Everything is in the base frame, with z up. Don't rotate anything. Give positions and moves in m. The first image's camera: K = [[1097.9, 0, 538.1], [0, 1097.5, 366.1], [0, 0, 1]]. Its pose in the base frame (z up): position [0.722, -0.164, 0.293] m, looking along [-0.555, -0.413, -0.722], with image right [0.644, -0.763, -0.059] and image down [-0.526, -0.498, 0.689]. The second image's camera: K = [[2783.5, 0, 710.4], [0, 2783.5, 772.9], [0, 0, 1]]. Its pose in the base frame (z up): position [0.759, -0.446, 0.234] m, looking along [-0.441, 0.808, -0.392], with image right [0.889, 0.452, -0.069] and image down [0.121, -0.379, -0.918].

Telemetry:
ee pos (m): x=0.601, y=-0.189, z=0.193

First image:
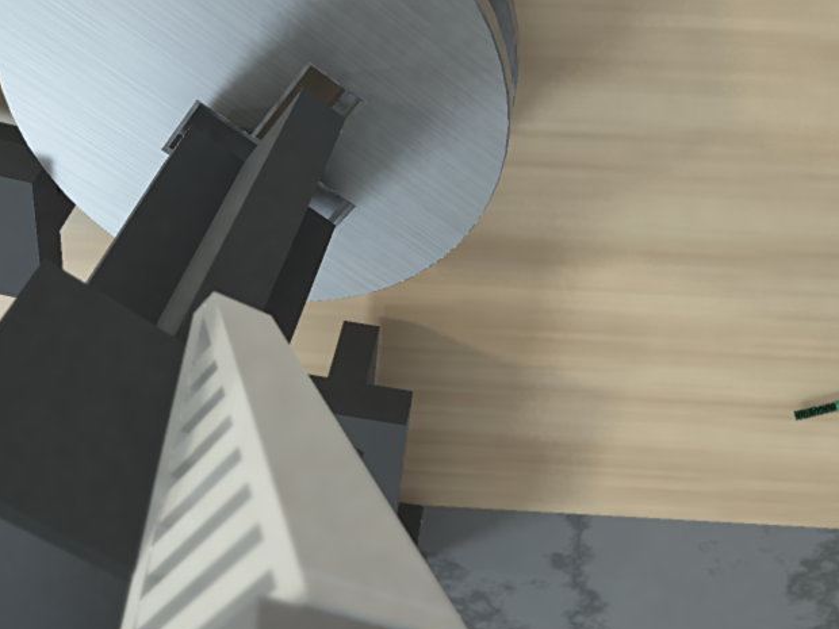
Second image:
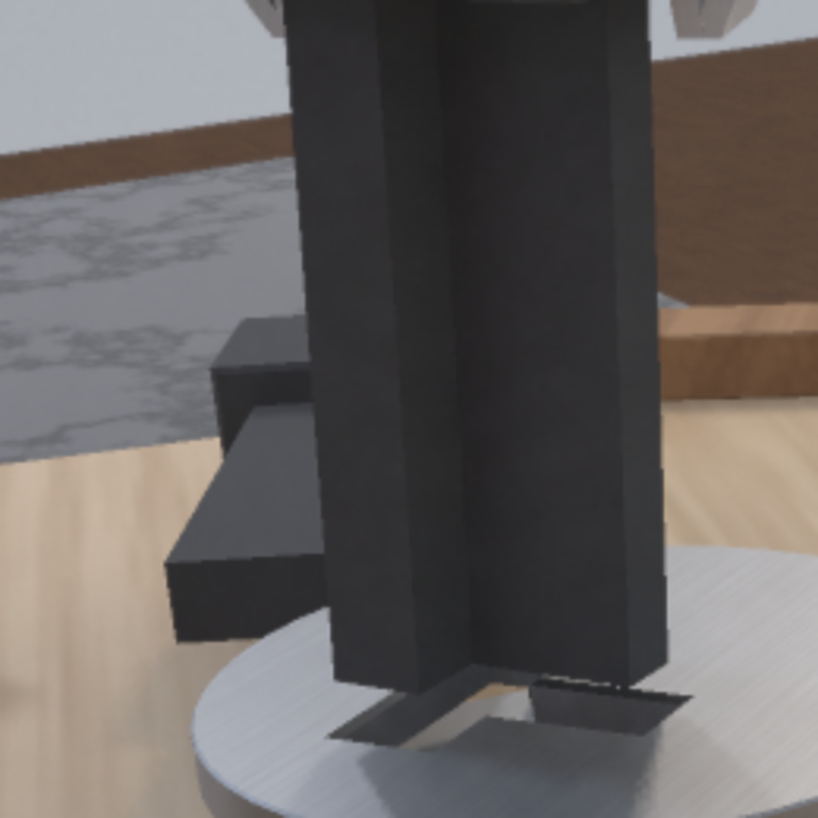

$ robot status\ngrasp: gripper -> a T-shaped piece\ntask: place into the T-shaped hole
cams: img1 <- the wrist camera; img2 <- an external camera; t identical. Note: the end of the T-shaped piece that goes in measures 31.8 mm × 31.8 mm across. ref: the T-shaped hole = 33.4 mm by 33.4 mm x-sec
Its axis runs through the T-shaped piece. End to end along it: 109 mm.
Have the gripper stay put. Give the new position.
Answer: x=0.601, y=-0.189, z=0.193
